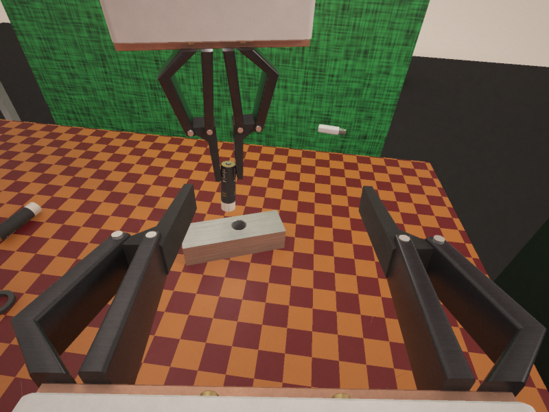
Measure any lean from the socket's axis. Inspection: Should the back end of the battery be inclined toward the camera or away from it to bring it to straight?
The back end should be inclined 6° toward the camera.
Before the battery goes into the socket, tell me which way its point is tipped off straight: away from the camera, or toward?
Toward
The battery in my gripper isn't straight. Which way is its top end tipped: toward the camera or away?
Away from the camera.
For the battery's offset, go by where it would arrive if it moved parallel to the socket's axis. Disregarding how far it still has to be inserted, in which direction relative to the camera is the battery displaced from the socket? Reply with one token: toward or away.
away
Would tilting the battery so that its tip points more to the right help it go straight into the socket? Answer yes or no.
yes
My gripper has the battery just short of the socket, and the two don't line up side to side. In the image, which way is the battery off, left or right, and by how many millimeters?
Left, 9.9 mm
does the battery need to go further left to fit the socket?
no
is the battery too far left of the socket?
yes
